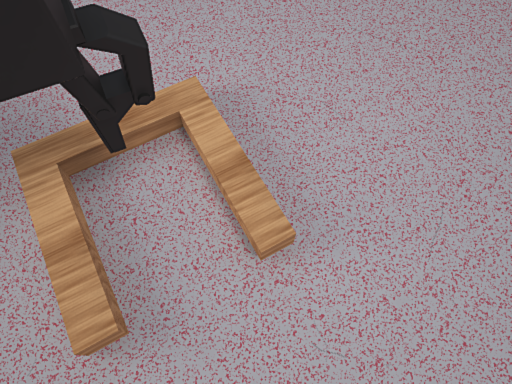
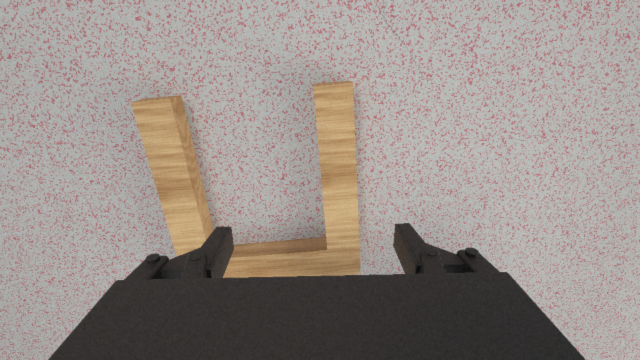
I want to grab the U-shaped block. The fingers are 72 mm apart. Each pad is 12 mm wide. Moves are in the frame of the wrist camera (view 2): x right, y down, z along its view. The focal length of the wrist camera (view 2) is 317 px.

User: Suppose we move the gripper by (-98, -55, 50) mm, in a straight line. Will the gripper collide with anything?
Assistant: No
